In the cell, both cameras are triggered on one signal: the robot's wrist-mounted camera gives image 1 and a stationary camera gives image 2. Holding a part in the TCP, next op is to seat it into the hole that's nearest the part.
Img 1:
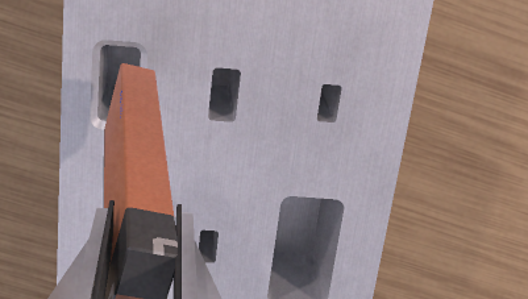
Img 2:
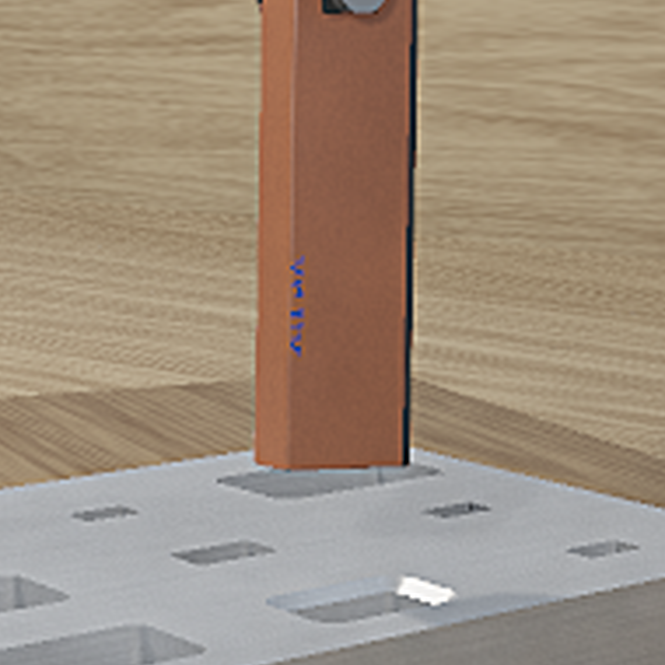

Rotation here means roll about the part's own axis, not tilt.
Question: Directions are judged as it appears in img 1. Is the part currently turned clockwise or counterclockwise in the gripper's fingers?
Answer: clockwise
